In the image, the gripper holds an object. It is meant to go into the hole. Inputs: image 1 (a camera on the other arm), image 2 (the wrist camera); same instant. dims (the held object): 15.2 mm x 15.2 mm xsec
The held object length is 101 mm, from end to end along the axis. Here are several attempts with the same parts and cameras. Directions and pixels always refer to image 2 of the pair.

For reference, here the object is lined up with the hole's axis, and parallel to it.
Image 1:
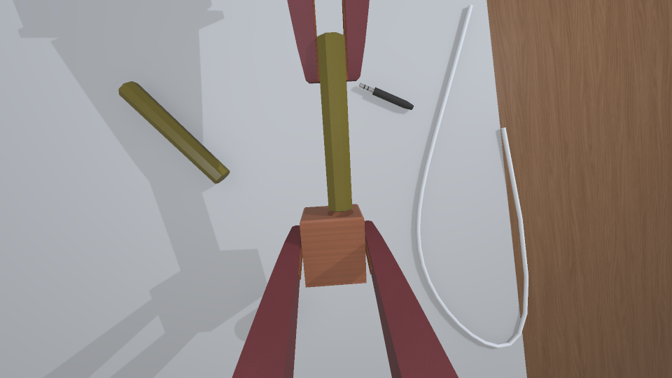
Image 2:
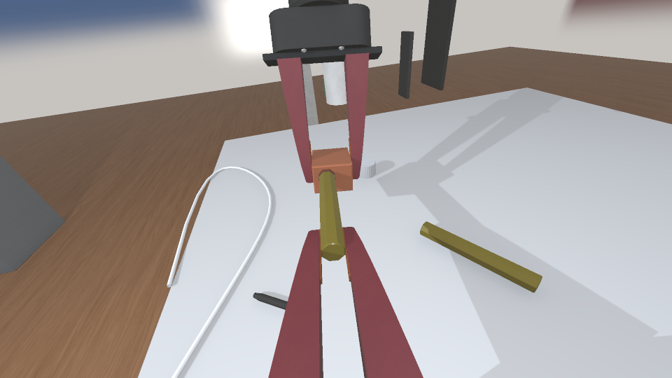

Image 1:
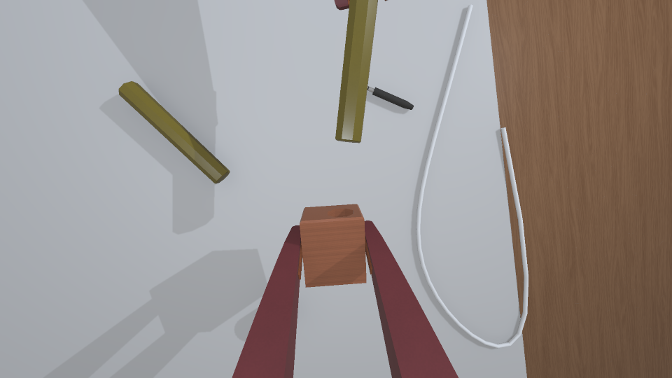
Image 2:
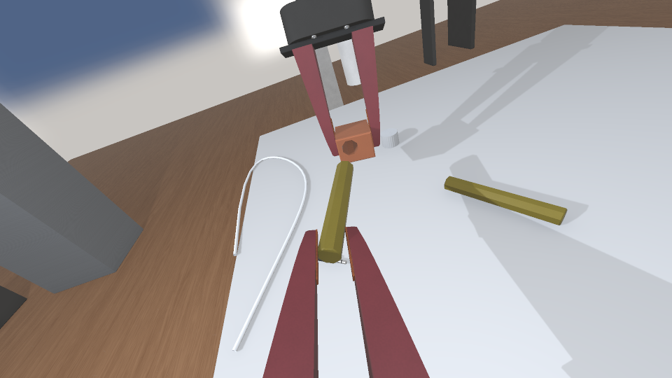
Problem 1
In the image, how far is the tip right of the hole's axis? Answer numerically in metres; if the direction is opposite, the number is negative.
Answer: -0.0072
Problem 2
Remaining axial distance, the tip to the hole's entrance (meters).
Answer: 0.0454 m

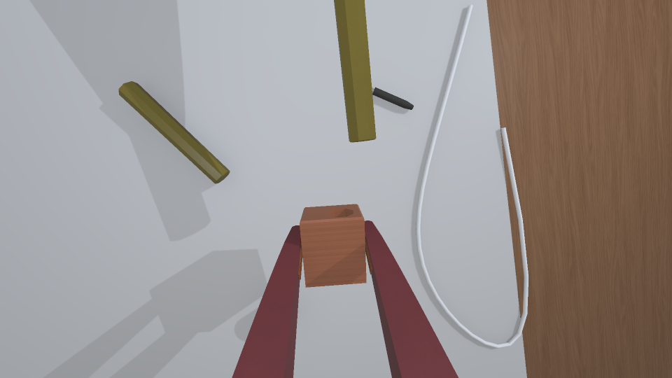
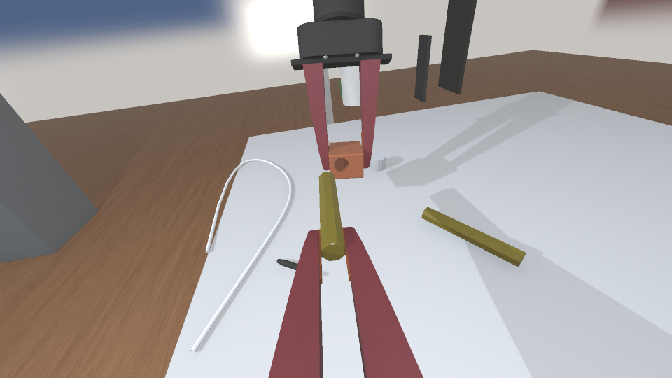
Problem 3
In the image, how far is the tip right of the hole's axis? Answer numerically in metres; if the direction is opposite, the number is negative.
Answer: -0.0154
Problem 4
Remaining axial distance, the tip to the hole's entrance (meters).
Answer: 0.0455 m

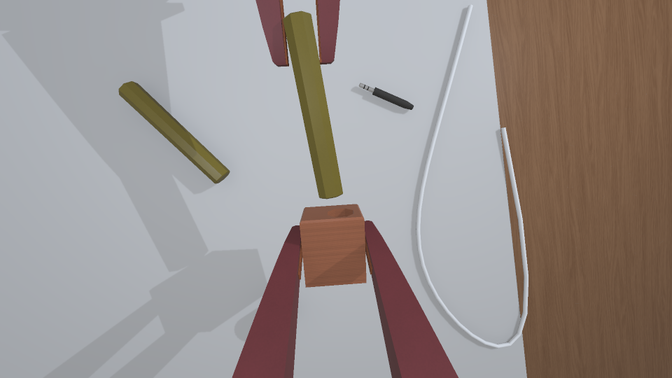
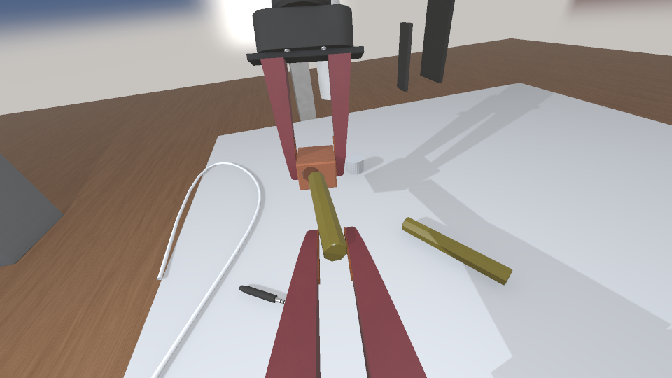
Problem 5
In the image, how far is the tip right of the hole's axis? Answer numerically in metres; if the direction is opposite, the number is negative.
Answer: 0.0051
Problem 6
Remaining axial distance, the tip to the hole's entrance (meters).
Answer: 0.0126 m

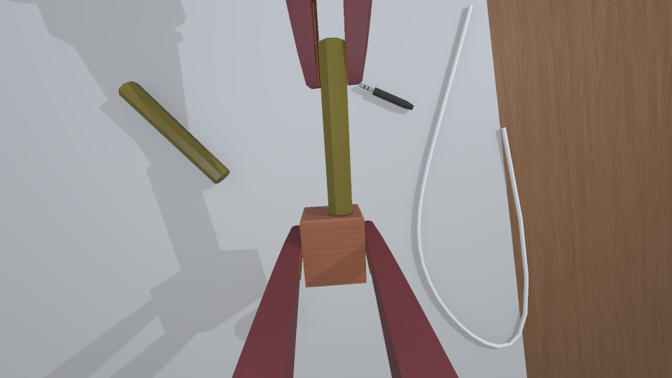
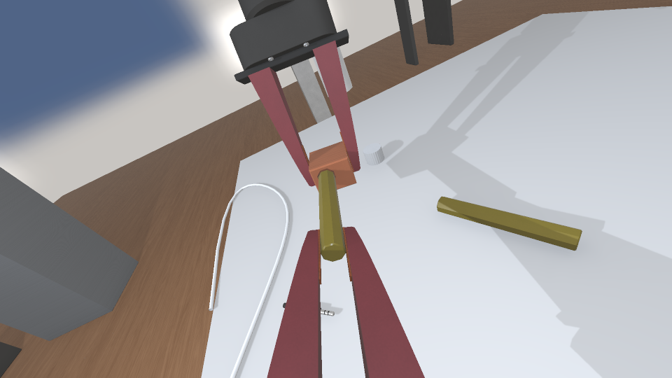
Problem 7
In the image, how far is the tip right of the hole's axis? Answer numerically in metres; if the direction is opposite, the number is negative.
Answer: 0.0001
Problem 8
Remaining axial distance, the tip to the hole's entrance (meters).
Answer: 0.0002 m
